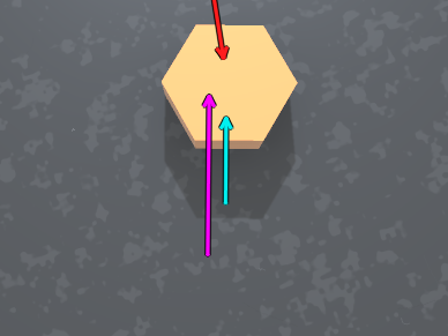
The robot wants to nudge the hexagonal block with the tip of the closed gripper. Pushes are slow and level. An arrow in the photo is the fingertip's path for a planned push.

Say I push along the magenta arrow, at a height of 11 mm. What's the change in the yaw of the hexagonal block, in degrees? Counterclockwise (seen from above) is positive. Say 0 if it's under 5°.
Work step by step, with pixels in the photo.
The push goes from (207, 254) to (209, 96).
In the photo, it goes mostly up.
The center of mass is at (228, 89).
The push's line passes left of the center of mass.
Pushing up, left of the center of mass, turns it clockwise.
Answer: -33
